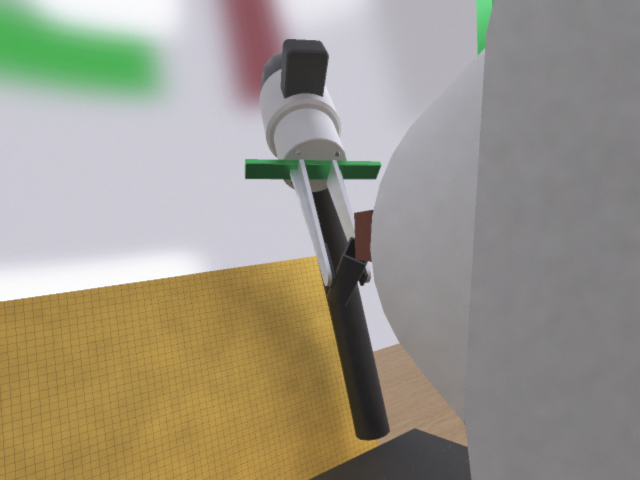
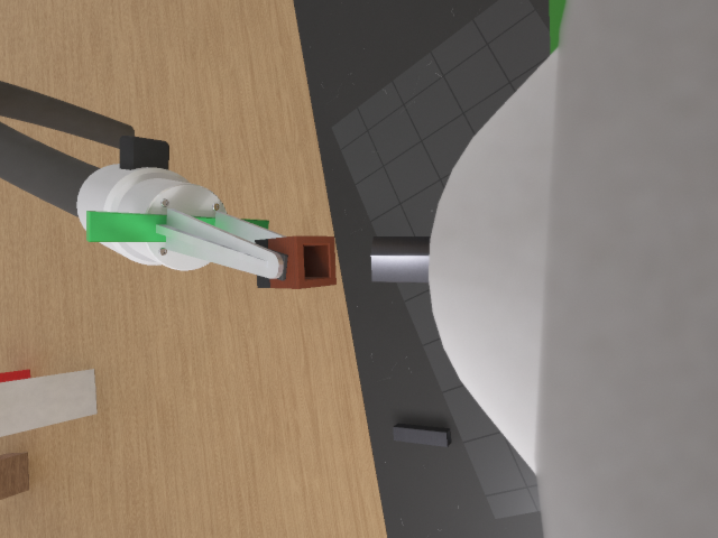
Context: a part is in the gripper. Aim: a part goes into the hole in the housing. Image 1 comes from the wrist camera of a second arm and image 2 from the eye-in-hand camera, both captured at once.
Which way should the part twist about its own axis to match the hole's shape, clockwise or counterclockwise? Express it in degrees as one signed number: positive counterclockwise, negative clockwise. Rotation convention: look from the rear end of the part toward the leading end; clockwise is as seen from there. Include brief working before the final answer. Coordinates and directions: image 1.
Across its leading end, its midline runs from (346, 245) to (370, 255)
Matched to the hole, that would run from (346, 251) to (370, 249)
So it's rolled about 32° counterclockwise
So: -32
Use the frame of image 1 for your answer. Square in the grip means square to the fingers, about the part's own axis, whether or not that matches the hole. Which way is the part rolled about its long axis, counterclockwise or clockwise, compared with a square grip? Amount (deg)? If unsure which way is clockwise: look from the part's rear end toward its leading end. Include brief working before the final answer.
Across its leading end, its midline runs from (346, 245) to (370, 255)
Square in the fingers, that would run from (346, 251) to (370, 249)
So it's rolled about 33° counterclockwise
So: counterclockwise, 33°
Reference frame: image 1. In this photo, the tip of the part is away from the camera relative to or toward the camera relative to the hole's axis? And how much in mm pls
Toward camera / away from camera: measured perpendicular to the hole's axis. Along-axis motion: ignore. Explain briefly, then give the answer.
Image 1: leading end at (358, 250), hole at (376, 235)
Image 2: leading end at (372, 258), hole at (317, 261)
Let g be the gap along the axis, d the offset away from image 1's camera, and s the offset downward in image 1
s ≈ 9.0 mm
In image 1 it looks 10.3 mm out along the axis: 0.41 g - 0.91 d + 0.05 s = 10.3
In image 2 it looks 24.0 mm out along the axis: 0.68 g + 0.08 d + 0.73 s = 24.0
Solving: g = 25.6 mm, d = 0.7 mm
So: away, 0.7 mm
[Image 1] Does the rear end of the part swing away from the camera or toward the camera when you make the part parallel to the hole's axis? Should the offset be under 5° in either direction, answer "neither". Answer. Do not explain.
toward
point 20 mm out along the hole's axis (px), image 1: (361, 235)
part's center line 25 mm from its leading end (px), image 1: (349, 271)
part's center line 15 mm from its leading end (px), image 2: (407, 259)
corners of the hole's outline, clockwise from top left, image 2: (304, 244), (328, 244), (330, 277), (305, 279)
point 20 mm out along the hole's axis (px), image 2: (349, 260)
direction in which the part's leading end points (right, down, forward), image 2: [-0.99, -0.02, 0.11]
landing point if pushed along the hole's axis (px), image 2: (331, 260)
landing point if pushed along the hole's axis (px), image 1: (376, 252)
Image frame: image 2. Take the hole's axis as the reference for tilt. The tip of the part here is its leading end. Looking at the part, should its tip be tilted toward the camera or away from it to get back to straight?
away
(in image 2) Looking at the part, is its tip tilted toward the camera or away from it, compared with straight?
toward
